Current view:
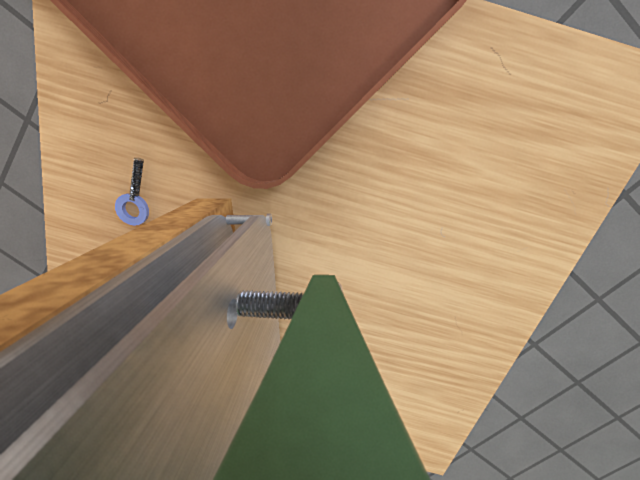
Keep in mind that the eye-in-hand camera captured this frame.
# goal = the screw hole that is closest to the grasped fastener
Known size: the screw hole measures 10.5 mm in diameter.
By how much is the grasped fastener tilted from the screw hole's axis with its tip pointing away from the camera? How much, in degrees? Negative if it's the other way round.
8.4
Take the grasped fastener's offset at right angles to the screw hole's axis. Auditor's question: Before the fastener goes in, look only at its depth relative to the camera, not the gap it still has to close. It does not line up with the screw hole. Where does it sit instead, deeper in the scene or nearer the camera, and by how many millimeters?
Deeper in the scene, 6.2 mm
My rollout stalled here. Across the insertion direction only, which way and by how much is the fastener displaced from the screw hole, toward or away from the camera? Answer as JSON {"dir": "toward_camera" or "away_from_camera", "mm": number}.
{"dir": "away_from_camera", "mm": 6.2}
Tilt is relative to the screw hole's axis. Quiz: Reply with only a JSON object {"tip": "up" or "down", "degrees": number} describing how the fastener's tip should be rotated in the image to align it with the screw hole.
{"tip": "down", "degrees": 1.6}
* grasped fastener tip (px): (241, 303)
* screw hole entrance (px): (232, 313)
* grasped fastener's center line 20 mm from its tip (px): (292, 305)
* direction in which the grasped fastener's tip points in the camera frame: [-0.98, 0.00, 0.21]
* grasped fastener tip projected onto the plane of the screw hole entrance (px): (239, 303)
